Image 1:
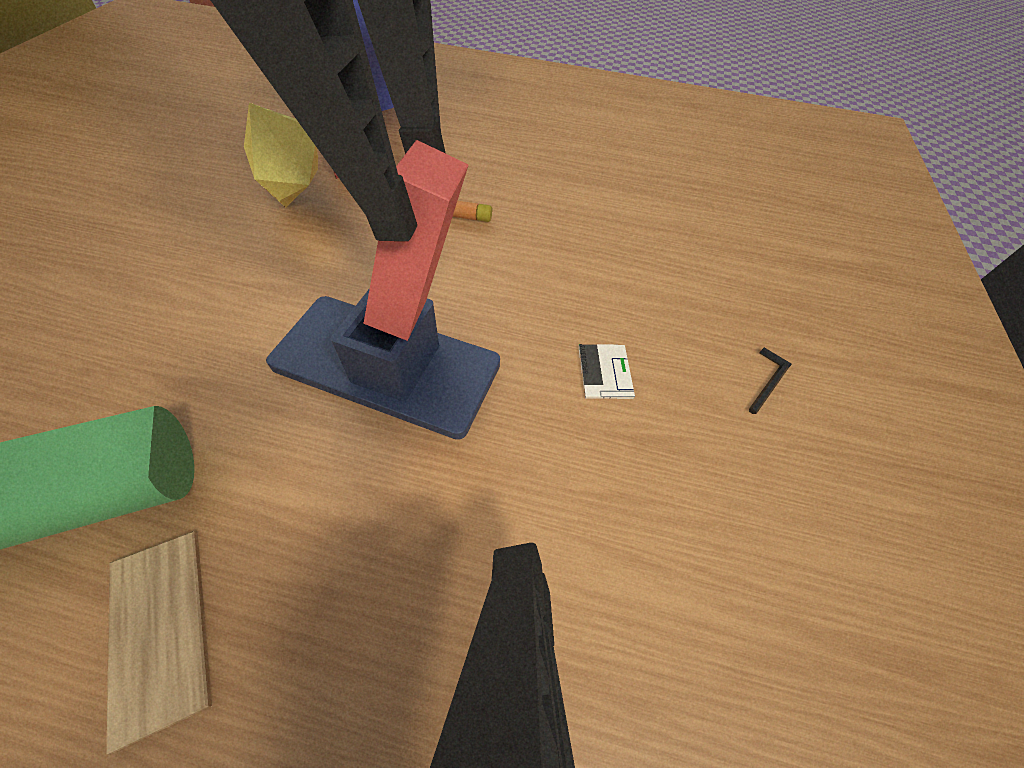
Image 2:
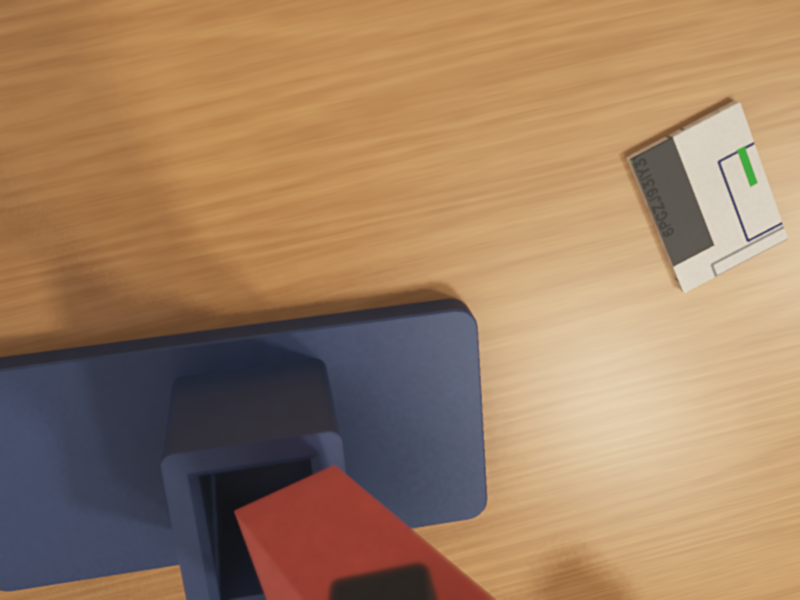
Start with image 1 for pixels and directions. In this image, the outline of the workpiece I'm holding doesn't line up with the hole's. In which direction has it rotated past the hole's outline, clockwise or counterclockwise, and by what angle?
Counterclockwise, 10°.
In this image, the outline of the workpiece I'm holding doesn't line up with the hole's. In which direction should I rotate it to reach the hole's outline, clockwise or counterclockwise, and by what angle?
Clockwise, 10°.
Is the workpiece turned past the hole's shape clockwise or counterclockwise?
counterclockwise
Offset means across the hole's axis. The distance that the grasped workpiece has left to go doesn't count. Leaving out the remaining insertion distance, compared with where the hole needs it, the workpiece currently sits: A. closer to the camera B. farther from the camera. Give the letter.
A
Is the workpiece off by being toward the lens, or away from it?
Toward the lens, 4.1 mm.
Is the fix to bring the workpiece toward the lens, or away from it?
Away from the lens, 4.1 mm.
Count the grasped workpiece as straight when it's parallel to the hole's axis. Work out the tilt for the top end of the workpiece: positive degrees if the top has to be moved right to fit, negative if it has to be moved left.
-19°
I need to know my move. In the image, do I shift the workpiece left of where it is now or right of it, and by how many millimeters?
Left of it, 5.5 mm
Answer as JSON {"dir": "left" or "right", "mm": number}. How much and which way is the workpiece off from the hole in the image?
{"dir": "right", "mm": 5.5}
